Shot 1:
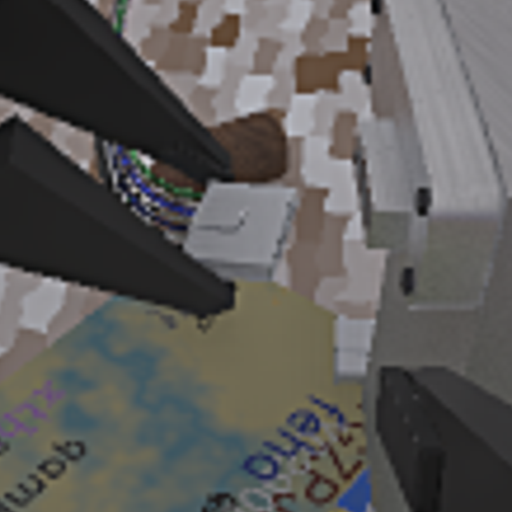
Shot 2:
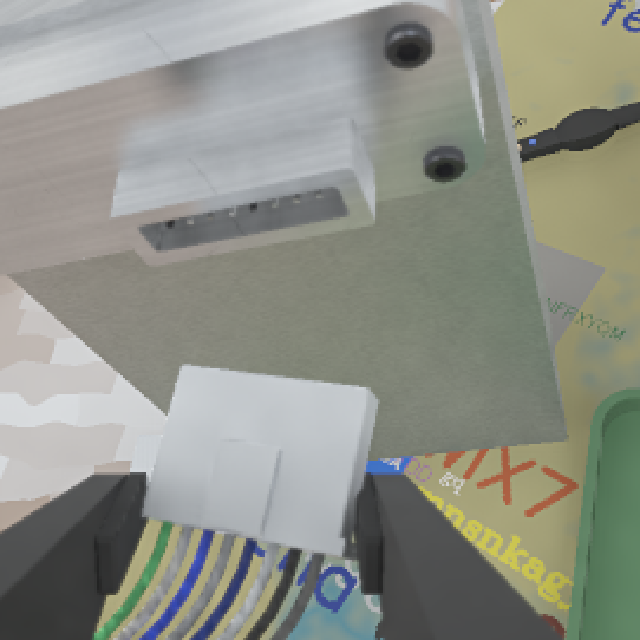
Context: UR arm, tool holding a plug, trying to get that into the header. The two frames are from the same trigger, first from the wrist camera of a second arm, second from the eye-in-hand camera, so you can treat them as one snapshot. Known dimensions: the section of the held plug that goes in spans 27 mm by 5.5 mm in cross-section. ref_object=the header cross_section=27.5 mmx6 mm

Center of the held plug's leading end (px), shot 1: (285, 233)
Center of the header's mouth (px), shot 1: (362, 181)
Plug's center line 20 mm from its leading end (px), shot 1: (199, 227)
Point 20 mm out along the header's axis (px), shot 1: (269, 178)
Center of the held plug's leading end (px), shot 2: (277, 381)
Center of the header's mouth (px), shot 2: (241, 221)
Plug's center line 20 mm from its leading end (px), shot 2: (242, 532)
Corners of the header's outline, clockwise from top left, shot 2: (135, 226), (336, 185), (351, 215), (157, 252)
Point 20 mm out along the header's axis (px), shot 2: (229, 357)
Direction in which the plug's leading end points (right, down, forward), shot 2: [0.21, -0.92, 0.32]
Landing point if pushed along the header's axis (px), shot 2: (283, 283)
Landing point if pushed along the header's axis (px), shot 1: (354, 235)

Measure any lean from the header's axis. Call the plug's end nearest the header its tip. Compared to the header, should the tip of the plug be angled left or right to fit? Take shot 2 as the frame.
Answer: Left.

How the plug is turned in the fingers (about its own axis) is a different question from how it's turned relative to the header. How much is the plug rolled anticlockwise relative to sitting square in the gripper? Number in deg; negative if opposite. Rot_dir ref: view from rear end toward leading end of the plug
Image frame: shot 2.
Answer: +19

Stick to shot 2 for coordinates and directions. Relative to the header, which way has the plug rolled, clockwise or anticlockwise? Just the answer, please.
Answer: Clockwise

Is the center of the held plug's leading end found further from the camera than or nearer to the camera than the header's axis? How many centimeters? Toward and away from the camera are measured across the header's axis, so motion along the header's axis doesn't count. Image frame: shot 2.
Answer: Further, 1.38 cm

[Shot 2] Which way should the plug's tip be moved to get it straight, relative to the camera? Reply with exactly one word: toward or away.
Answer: away

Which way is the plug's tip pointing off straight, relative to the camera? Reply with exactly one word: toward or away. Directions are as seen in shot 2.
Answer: toward
